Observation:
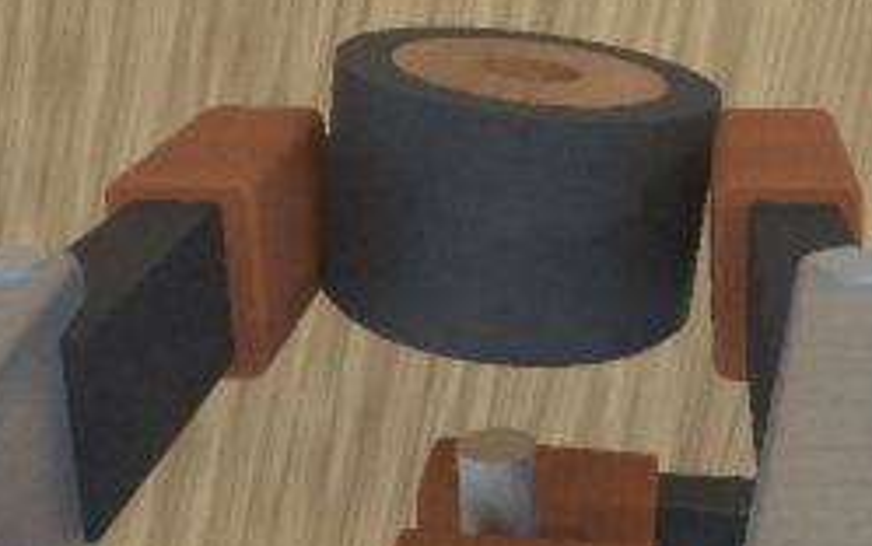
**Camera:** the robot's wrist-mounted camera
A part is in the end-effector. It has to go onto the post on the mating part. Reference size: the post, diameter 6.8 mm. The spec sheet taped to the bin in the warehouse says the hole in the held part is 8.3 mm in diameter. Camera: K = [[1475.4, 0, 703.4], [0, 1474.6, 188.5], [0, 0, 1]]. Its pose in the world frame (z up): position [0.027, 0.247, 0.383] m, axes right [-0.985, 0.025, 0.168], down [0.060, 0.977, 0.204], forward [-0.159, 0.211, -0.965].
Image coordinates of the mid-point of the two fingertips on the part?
(521,193)

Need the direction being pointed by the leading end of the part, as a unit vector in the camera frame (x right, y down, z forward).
[-0.14, 0.95, 0.28]

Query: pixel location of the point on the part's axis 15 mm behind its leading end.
(525,125)

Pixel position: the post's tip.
(496,444)

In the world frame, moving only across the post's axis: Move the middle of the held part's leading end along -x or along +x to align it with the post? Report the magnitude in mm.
+x, 1.4 mm

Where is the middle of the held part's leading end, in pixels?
(507,294)

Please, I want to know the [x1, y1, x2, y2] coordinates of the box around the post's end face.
[456, 427, 535, 462]

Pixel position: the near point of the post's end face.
(496,462)

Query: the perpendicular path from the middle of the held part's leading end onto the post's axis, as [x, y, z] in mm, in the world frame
[1.4, 0.0, 0.2]

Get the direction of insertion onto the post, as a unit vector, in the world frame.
[0.02, 1.00, -0.10]

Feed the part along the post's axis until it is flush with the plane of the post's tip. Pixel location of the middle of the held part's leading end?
(512,442)

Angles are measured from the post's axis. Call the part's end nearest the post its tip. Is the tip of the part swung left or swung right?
It's swung left.

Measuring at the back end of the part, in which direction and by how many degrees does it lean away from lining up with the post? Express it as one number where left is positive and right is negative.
-8°
